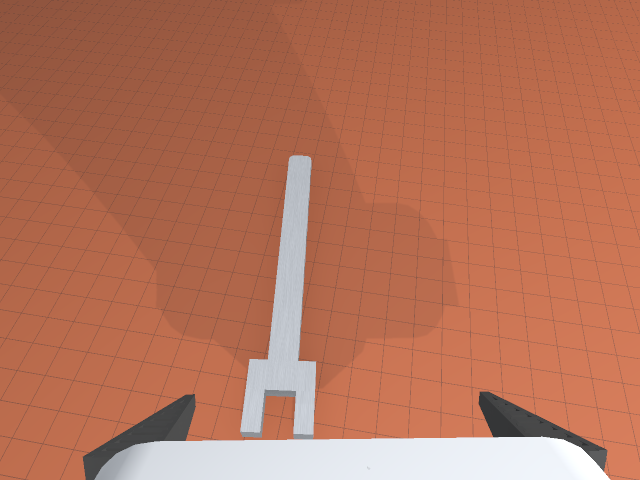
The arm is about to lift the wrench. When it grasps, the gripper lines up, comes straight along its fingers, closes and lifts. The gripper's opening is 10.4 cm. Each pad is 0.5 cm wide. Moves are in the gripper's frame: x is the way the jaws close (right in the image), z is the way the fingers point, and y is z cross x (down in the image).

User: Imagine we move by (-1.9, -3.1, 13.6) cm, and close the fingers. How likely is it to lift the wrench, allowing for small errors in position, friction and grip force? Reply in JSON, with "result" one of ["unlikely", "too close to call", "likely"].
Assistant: {"result": "likely"}

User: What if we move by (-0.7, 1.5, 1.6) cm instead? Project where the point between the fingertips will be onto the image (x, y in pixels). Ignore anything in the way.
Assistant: (318, 410)

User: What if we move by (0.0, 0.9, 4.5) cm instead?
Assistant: (332, 362)

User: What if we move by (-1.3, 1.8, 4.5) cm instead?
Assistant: (303, 379)

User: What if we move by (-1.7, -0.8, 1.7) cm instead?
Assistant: (292, 356)

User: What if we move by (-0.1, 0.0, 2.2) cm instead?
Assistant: (332, 369)

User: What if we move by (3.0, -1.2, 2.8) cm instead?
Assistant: (406, 334)

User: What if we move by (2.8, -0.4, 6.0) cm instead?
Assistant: (388, 322)
